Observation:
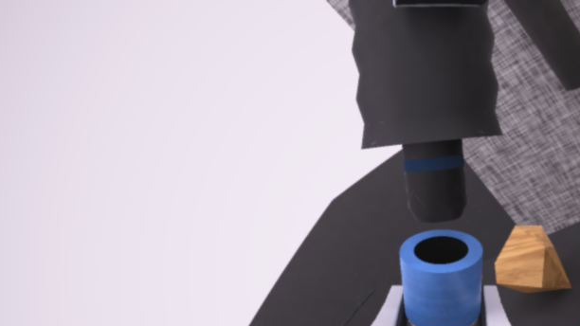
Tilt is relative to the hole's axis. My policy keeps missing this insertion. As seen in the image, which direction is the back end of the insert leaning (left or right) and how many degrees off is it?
Left, 4 degrees
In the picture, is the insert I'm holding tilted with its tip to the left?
No
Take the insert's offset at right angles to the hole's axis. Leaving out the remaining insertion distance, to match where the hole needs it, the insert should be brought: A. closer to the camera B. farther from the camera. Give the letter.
B
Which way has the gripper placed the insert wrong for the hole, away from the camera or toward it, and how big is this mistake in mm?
Toward the camera, 2.9 mm.
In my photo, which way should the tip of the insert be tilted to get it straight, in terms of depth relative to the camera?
Away from the camera
